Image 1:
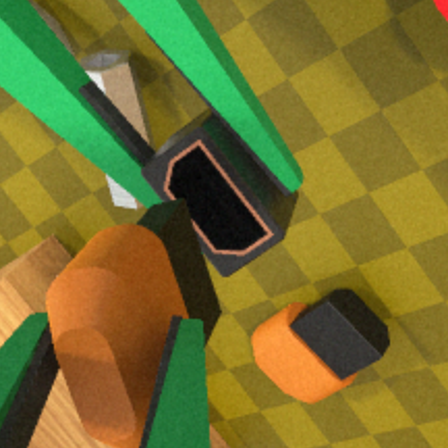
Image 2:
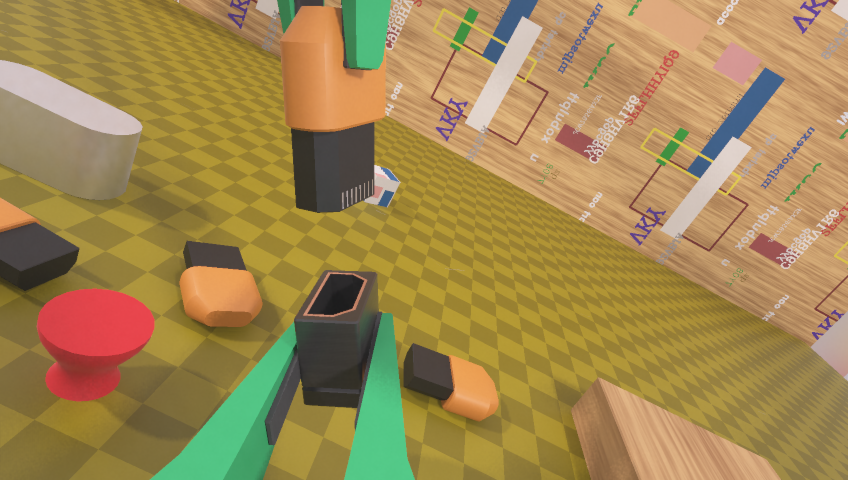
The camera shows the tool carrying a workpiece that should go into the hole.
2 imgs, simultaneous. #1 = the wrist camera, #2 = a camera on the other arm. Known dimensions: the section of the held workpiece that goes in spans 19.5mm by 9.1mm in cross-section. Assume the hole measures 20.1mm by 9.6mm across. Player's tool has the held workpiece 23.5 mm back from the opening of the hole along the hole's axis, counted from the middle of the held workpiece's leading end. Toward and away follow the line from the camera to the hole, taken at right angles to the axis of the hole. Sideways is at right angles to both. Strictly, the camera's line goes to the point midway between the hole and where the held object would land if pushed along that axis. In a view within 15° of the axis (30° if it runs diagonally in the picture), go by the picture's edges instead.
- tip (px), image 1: (176, 261)
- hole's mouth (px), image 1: (212, 204)
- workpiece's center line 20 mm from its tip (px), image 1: (139, 317)
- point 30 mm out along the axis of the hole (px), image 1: (175, 268)
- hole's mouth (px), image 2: (339, 293)
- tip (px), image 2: (340, 199)
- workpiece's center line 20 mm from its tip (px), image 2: (338, 107)
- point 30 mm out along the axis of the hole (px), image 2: (330, 171)
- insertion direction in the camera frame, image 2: [0.00, 0.92, 0.38]
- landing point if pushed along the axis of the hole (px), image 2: (347, 292)
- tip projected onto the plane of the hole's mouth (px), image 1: (205, 212)
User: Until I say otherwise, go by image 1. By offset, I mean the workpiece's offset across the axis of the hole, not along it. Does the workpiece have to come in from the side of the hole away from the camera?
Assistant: Yes
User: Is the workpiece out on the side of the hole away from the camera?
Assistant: Yes
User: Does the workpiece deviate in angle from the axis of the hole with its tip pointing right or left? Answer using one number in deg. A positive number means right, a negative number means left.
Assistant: 1.1
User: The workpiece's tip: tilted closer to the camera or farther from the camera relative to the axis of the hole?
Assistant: closer
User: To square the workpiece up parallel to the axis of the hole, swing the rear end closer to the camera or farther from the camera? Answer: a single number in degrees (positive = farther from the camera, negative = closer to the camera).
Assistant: -2.1
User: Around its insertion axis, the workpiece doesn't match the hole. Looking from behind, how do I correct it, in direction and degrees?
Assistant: Counter-clockwise by 20.9°
